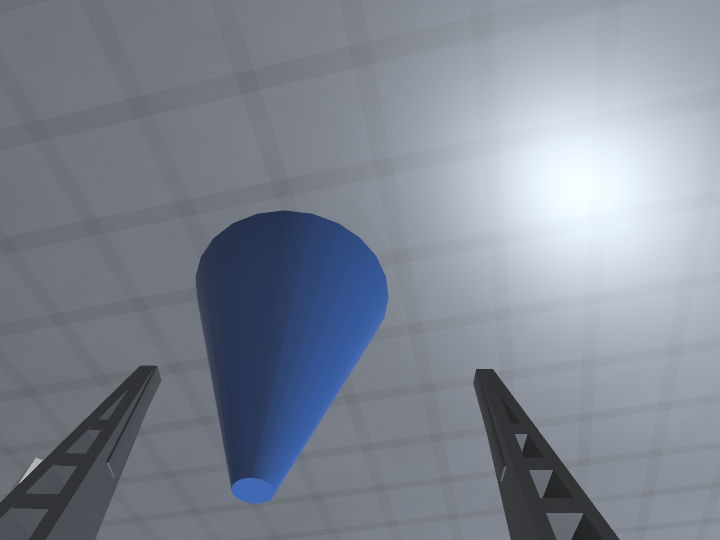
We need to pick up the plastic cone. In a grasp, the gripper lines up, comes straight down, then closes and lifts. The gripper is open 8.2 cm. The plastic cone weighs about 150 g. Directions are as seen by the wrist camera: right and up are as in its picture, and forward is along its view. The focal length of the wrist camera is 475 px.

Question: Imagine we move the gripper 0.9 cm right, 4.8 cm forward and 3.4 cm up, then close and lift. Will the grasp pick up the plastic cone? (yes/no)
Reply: no

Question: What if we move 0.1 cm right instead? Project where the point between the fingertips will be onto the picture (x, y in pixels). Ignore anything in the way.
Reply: (320, 374)

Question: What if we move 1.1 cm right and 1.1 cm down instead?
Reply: (360, 415)

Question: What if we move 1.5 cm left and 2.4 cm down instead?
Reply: (259, 465)

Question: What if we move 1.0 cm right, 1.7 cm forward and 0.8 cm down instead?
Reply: (354, 387)

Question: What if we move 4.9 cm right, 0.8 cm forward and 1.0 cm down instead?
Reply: (494, 403)

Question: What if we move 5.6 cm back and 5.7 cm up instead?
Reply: (282, 62)

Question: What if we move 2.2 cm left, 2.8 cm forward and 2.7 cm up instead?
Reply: (255, 270)
